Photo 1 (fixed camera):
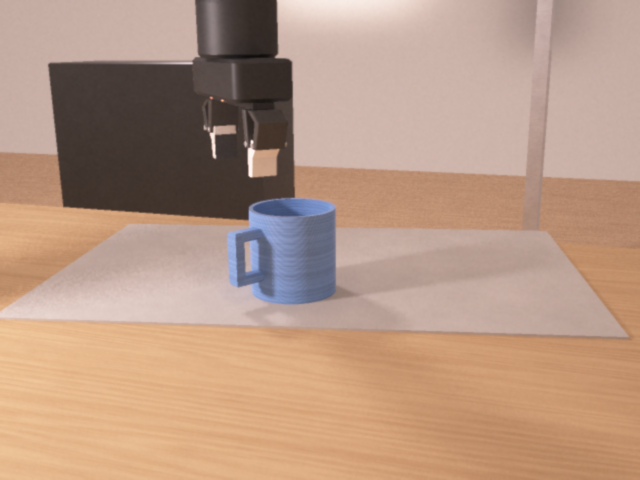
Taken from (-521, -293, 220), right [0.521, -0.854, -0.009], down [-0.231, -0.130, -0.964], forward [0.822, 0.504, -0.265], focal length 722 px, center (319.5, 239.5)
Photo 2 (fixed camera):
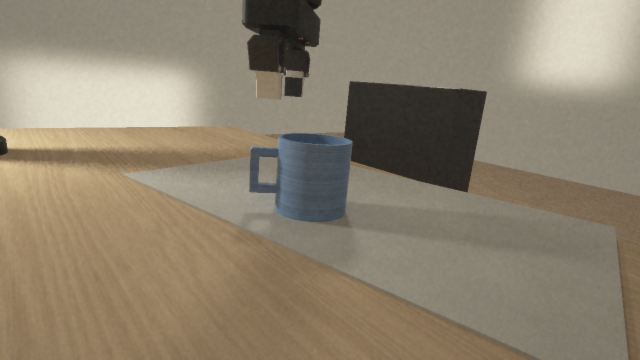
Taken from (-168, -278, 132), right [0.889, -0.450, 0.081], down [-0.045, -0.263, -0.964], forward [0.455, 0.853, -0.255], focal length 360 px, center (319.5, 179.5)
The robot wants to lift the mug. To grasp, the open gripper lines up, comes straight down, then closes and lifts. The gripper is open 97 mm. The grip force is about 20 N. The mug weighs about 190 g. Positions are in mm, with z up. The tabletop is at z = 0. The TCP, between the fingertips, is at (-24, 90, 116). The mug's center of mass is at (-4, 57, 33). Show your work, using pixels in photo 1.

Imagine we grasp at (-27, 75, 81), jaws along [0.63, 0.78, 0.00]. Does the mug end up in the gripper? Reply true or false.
Open fingertips: (242, 196) and (270, 220)
Their height above the table: 81 mm
Way in: clear.
Between the pads: nothing. They close 3 mm short of it.
Answer: false
